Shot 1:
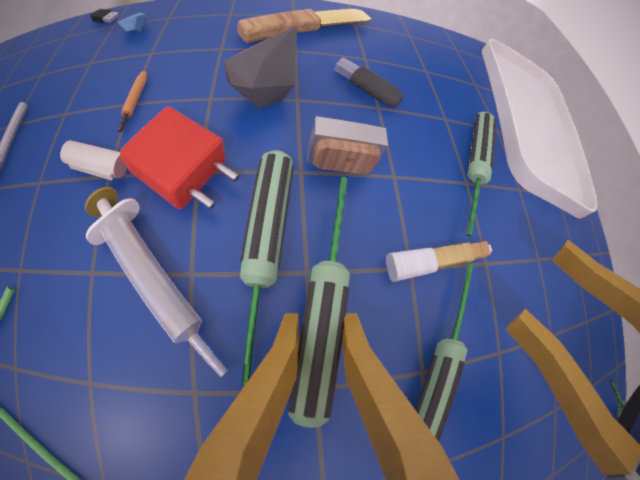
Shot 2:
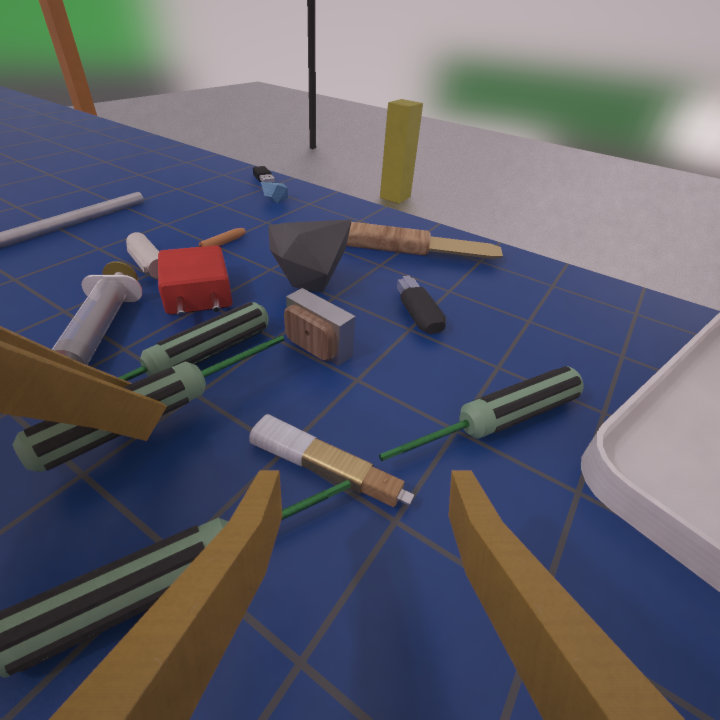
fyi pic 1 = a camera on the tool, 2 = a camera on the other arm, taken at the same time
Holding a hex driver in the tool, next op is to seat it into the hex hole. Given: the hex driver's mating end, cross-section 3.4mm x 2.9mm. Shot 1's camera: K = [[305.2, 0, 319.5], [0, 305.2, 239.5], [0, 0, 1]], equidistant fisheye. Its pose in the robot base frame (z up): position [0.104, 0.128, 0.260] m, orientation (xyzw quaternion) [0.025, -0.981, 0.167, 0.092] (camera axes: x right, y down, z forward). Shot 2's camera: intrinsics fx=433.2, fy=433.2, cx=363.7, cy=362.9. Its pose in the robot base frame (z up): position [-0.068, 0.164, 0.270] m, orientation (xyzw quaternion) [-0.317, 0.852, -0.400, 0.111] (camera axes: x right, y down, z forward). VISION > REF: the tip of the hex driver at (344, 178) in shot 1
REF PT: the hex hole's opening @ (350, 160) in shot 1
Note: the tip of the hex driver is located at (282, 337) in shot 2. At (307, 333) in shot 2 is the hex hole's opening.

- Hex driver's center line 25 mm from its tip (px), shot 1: (337, 222)
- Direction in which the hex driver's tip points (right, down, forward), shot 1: [0.15, -0.92, 0.36]
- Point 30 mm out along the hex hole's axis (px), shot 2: (264, 360)
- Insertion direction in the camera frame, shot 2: [0.63, -0.48, 0.61]
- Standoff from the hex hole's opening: 13.5 mm
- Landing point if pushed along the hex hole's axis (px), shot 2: (301, 326)
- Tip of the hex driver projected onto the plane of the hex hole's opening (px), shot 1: (343, 156)
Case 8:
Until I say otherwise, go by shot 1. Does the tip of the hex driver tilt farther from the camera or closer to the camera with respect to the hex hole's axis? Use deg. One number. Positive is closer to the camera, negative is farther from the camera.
-2
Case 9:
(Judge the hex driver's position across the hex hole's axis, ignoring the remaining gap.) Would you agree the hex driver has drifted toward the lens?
Yes
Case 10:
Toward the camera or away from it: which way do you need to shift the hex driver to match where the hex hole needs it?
Away
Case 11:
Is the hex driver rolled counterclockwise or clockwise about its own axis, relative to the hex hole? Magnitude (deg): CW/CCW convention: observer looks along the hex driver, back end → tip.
Hard to tell from this view: probably between 26° clockwise and 15° counterclockwise. I'd look again from closer, or from another side.
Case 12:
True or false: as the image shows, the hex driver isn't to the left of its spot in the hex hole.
False
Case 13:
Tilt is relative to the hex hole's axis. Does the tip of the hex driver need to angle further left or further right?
Further left
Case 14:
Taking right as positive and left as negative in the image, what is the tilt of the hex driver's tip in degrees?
7°
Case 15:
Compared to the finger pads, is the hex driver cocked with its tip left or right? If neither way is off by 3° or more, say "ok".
Right
